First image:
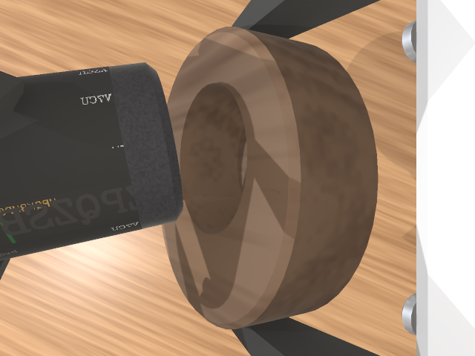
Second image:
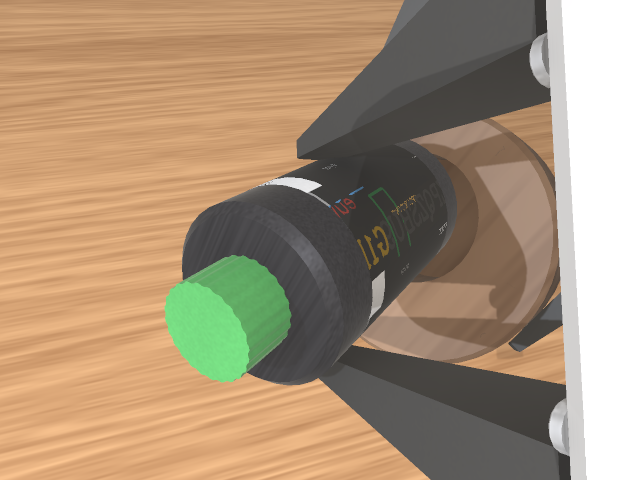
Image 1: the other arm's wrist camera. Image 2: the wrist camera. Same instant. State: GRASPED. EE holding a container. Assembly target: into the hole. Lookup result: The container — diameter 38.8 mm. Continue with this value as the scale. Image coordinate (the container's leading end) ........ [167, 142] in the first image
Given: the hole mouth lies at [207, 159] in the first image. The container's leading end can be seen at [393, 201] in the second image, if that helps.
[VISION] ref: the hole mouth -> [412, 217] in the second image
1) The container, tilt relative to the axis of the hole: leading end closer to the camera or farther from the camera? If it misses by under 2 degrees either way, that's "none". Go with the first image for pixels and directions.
Closer

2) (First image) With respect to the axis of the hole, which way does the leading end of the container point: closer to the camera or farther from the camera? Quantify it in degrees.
Closer, 15.2 degrees

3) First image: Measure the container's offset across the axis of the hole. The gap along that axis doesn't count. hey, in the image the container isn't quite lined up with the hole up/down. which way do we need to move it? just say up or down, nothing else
down

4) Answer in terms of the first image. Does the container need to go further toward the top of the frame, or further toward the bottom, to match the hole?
Further toward the bottom

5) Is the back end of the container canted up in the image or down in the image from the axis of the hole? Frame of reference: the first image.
Down

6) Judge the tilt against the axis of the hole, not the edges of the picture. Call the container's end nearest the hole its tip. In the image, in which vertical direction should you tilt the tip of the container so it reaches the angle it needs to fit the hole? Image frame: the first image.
Down

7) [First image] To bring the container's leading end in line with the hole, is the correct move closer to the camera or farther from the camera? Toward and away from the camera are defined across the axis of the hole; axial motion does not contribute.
Farther

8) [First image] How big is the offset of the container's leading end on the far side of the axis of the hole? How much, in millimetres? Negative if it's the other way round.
-2
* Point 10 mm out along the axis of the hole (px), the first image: [172, 158]
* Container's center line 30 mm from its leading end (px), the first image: [36, 164]
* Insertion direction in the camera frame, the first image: [0.86, 0.00, 0.50]
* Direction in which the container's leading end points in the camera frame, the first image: [0.95, -0.19, 0.24]
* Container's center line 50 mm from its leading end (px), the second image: [297, 268]
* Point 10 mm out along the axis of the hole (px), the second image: [399, 216]
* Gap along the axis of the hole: 12 mm
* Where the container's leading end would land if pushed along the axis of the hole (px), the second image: [409, 203]
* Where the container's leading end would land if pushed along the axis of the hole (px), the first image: [212, 144]

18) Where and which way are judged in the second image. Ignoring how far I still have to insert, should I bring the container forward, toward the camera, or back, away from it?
I should bring it forward.

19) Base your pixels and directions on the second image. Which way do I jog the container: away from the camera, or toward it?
toward
